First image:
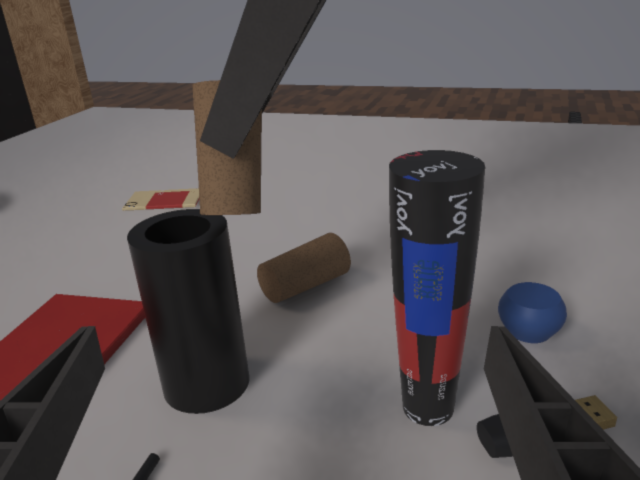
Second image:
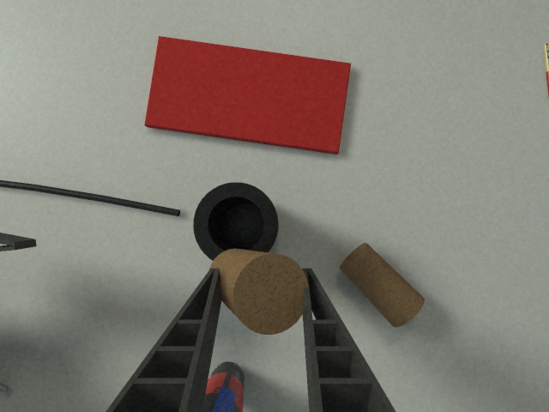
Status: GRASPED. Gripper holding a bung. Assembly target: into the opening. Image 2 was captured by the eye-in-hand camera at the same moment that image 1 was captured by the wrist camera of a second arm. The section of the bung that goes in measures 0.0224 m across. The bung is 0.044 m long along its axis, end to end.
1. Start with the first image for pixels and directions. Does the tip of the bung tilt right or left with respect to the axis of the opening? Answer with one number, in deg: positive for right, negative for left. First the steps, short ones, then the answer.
Tip at [230, 213]
10 mm back along its center line: [230, 184]
If it were straight, that would be at [227, 186]
The difference has a component of 3.8 px right
At about 2.91 px/mm, that's 3.8 / 2.91 = 1.3 mm
Its tail end leans asin(1.3 / 10) = 7° that way, so its tip points left
=> -7

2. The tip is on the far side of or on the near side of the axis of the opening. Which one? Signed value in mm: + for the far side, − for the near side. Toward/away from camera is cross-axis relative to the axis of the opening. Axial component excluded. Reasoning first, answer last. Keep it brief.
Tip at [230, 213], opening at [177, 228]
Gap along the axis ≈ 5.7 mm
Pushed straight in, it lands at [232, 227]
Its miss has a component of 7.3 px to the near side
Scale that way ≈ 1.15 px/mm
Offset = 7.3 / 1.15 = 6.3 mm
=> -6.3

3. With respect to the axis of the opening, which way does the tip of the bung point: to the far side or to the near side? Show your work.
Tip at [230, 213]
10 mm back along its center line: [230, 184]
If it were straight, that would be at [227, 186]
The difference has a component of 3.5 px to the far side
At about 1.03 px/mm, that's 3.5 / 1.03 = 3.4 mm
Its tail end leans asin(3.4 / 10) = 20° that way, so its tip points to the near side
=> near side
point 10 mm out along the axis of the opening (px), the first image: [173, 203]
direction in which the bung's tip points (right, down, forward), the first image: [0.01, 0.99, 0.10]
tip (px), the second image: [234, 275]
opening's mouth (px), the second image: [235, 224]
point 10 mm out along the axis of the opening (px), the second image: [233, 224]
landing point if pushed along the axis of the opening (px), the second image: [236, 273]

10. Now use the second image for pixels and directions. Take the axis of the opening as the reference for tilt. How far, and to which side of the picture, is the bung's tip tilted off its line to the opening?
21° to the left
